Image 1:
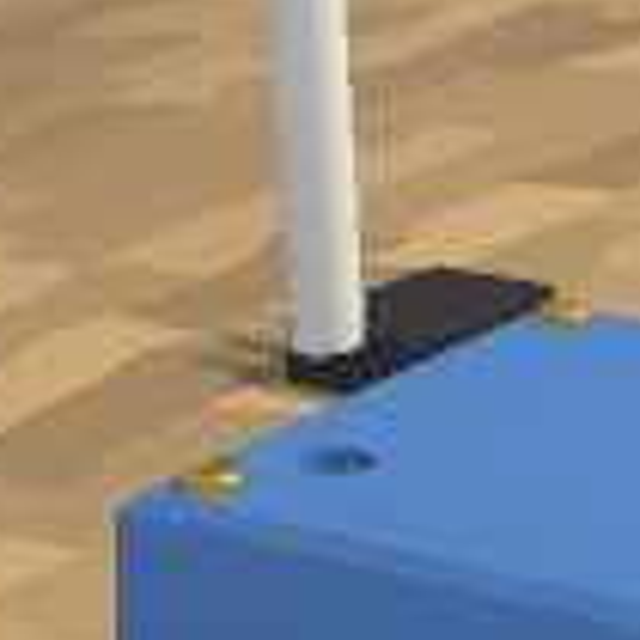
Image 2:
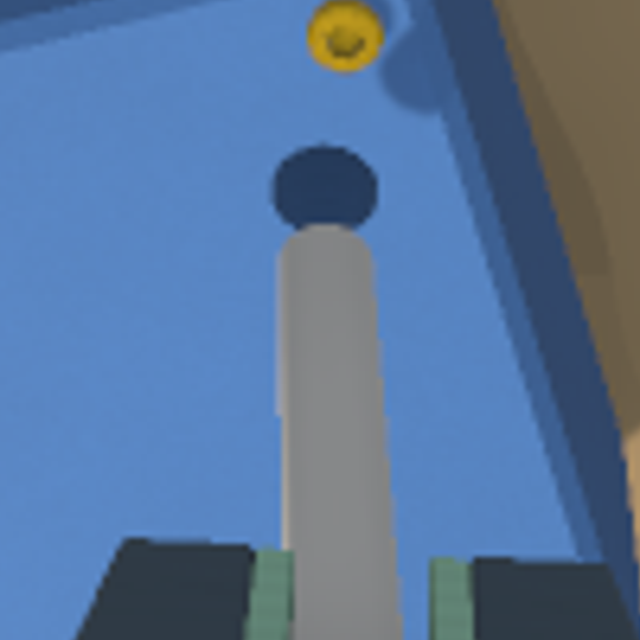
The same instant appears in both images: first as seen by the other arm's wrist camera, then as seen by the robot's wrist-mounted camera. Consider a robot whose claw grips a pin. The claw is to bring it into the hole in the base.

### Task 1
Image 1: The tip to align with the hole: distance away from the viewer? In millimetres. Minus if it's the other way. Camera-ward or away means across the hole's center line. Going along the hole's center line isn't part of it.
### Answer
0.5
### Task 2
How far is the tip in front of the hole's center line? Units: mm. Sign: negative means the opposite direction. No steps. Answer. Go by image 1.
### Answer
0.5
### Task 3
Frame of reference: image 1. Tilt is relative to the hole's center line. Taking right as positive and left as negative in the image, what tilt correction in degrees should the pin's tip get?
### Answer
-5°
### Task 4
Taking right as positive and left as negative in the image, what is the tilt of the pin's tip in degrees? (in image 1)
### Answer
5°
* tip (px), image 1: [327, 343]
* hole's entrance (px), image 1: [334, 460]
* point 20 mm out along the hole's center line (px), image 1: [340, 220]
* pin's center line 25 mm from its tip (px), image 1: [307, 32]
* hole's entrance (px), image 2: [324, 191]
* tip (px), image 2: [325, 266]
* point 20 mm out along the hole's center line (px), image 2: [319, 373]
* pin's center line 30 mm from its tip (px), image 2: [339, 547]
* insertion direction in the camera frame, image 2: [0.15, -0.47, 0.87]
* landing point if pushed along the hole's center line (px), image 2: [327, 179]
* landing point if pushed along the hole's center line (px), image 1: [324, 462]
